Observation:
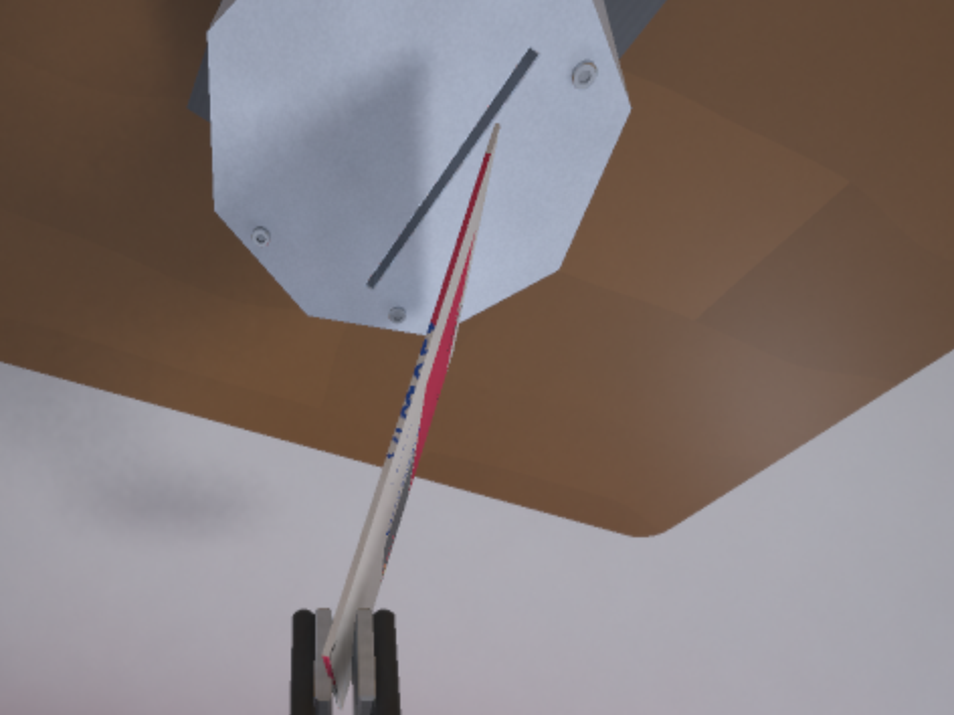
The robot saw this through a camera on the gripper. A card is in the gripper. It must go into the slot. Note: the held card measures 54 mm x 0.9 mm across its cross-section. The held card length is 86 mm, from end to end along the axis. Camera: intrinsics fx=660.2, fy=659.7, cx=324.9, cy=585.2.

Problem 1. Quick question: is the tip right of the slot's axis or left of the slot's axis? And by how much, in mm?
Right, 6.5 mm
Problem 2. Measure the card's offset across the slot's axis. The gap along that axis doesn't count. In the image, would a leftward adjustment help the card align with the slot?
Yes
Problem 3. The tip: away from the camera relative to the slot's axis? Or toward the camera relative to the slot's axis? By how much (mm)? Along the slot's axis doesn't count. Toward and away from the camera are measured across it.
Away, 1.0 mm
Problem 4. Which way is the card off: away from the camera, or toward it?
away
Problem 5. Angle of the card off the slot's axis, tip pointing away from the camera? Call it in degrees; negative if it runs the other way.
-12.6
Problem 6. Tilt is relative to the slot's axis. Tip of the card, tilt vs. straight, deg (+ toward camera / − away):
12.6°
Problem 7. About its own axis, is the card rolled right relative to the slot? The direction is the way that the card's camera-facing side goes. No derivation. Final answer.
No
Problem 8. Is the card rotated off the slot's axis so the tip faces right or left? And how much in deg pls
Right, 13.4°
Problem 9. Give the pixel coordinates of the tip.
(470, 258)
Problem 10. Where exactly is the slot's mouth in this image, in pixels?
(438, 187)
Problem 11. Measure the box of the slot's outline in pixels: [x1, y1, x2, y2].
[366, 50, 537, 288]
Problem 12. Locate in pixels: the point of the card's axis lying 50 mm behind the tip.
(397, 488)
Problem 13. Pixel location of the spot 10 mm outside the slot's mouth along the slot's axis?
(437, 215)
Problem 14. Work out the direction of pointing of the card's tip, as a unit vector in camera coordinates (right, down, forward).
[0.31, -0.91, 0.26]
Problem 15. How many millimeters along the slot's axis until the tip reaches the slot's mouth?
23.9 mm
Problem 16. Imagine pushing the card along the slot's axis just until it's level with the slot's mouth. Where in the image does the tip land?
(470, 190)
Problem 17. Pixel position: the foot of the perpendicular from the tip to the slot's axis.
(435, 256)
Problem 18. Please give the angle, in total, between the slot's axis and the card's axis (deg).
18.3°
